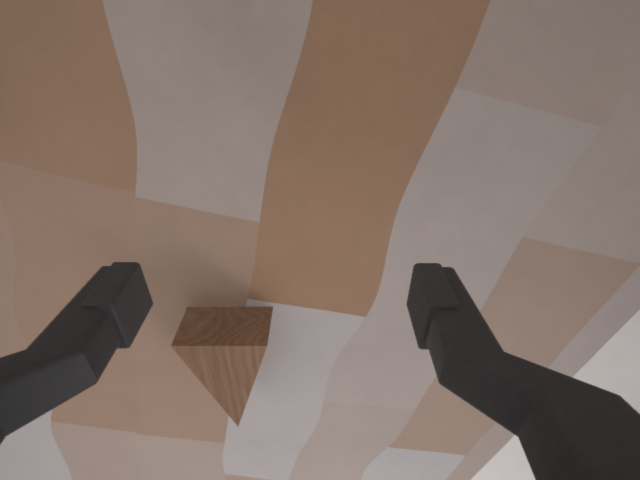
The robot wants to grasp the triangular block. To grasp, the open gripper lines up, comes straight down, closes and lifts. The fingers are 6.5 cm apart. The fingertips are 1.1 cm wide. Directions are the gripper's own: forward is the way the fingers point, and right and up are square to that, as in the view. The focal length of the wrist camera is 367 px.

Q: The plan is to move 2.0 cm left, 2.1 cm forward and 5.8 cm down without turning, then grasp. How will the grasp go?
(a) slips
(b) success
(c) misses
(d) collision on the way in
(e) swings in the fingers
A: b

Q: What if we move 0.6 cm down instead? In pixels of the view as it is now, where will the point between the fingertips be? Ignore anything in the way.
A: (279, 303)

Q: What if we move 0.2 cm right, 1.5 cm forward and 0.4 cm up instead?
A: (291, 236)

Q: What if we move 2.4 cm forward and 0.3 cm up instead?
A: (285, 223)

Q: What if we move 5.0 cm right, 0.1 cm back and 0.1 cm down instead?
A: (481, 290)
